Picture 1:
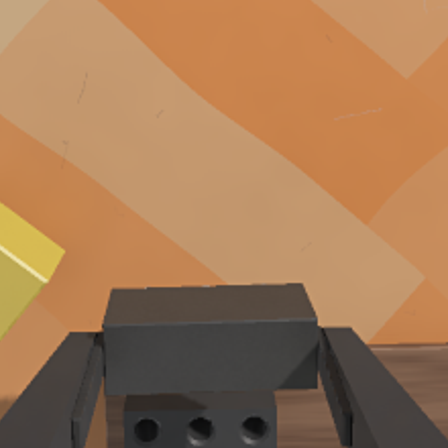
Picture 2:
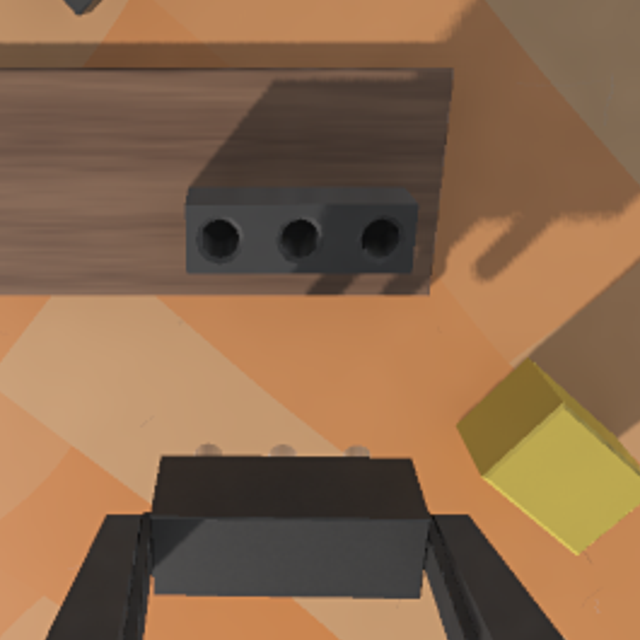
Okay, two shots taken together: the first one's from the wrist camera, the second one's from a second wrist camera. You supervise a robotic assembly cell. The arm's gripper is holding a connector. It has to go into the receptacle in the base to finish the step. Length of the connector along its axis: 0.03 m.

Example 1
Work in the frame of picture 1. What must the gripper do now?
Move the connector 1.3 mm to the left and 33.7 mm away from the viewer. Then slide it straight in.
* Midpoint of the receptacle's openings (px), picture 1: (200, 431)
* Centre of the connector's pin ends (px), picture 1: (206, 295)
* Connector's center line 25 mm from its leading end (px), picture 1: (210, 346)
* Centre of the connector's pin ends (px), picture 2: (282, 457)
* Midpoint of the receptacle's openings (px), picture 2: (300, 239)
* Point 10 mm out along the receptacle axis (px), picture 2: (305, 257)
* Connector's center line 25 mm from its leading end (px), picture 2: (287, 541)
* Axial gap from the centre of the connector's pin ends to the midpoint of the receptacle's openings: 5.1 mm
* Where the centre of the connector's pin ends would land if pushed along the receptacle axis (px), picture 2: (280, 443)
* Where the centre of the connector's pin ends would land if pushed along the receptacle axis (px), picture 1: (206, 286)

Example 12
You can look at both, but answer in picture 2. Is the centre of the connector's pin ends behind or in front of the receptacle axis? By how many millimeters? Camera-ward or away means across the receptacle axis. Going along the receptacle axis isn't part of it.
Behind, 32.7 mm

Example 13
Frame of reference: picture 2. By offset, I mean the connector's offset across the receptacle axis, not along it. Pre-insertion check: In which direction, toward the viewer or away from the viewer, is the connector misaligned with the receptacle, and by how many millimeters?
Away from the viewer, 32.7 mm
